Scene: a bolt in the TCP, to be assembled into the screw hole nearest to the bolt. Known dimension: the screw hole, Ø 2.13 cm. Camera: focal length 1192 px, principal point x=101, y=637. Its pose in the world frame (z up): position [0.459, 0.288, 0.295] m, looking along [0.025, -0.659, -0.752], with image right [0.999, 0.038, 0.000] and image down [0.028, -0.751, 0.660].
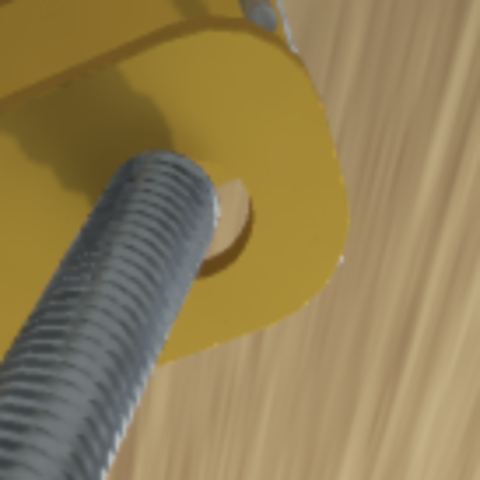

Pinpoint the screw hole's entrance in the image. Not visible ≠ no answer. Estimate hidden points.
x=192, y=222
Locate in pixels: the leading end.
x=164, y=204
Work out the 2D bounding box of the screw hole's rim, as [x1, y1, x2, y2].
[131, 160, 253, 280]
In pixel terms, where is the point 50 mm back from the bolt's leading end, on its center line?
x=81, y=362
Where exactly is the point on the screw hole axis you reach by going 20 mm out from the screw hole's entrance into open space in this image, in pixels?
x=199, y=271
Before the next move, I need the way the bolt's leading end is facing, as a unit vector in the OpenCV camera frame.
[0.27, -0.69, 0.67]
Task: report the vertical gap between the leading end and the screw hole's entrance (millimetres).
3 mm
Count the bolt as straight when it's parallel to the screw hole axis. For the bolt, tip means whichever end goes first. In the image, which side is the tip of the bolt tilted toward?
Right
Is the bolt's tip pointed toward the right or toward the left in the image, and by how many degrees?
Toward the right, 16°
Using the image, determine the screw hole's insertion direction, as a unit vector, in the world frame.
[0.00, 0.00, -1.00]
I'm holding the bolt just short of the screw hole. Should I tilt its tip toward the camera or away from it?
Away from the camera.
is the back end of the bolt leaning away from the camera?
yes
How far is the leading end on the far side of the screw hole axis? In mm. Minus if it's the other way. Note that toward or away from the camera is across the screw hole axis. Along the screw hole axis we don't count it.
-5
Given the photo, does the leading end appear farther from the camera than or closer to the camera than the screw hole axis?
closer
